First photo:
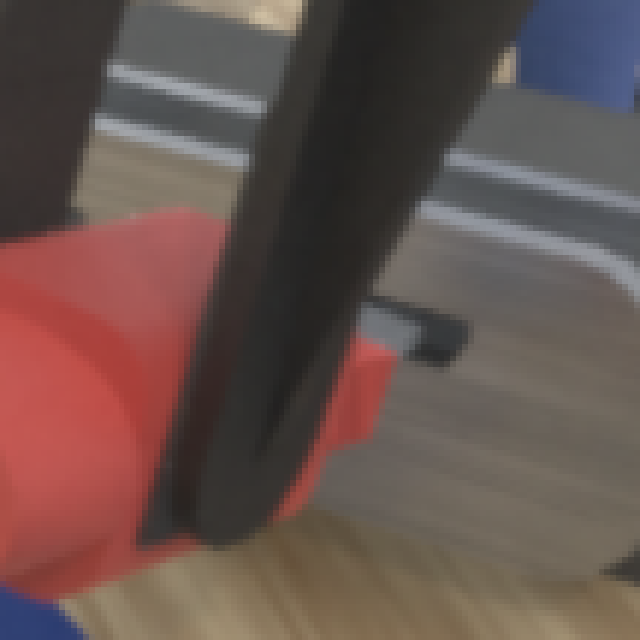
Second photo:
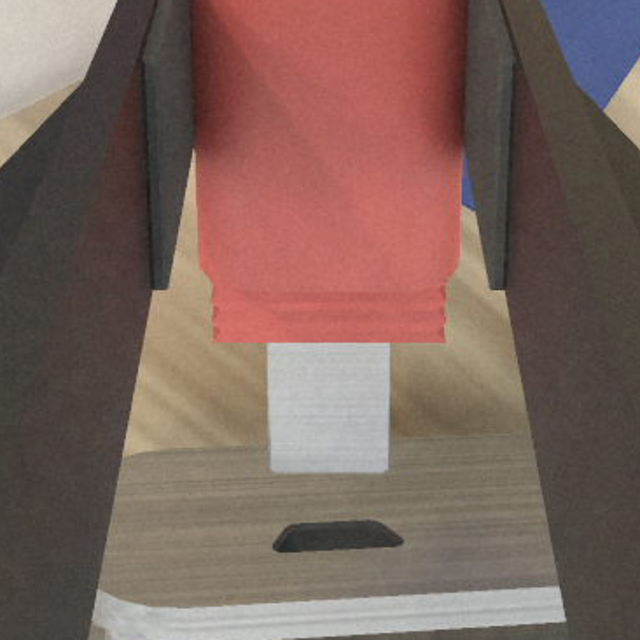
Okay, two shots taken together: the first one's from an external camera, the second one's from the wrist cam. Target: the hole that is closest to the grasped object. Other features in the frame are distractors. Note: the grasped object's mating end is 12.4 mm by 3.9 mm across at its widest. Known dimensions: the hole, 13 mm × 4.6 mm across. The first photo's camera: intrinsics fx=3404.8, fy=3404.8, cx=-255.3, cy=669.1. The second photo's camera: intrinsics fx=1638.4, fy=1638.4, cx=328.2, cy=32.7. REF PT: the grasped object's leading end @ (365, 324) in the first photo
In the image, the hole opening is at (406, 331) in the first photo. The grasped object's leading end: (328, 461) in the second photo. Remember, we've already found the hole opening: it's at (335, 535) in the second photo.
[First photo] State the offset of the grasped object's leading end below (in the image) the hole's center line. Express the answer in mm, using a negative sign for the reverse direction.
-2.3
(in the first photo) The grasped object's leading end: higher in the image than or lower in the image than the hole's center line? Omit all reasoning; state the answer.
higher
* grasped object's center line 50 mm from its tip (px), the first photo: (79, 406)
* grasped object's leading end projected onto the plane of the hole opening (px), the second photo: (325, 557)
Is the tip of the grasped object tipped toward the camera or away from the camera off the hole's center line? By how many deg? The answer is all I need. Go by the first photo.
away, 6.2°
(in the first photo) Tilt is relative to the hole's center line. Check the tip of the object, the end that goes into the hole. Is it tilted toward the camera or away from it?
Away from it
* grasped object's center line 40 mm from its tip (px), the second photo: (328, 106)
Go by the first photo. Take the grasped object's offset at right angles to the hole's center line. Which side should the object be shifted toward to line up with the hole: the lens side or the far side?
the far side
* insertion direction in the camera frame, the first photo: [0.66, -0.31, 0.68]
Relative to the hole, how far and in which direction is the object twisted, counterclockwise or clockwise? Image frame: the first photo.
It's twisted 8.3° clockwise.
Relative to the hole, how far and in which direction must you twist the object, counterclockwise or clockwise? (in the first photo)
Twist it 8.3° counterclockwise.
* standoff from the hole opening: 11.0 mm
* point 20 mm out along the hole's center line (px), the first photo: (294, 384)
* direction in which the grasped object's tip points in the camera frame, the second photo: [0.00, 0.93, 0.36]
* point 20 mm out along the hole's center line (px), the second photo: (341, 363)
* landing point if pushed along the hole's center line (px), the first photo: (426, 296)
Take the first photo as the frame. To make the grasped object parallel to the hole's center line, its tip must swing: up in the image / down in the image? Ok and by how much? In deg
up, 4.1°
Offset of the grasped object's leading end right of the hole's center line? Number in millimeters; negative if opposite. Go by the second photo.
-1.0
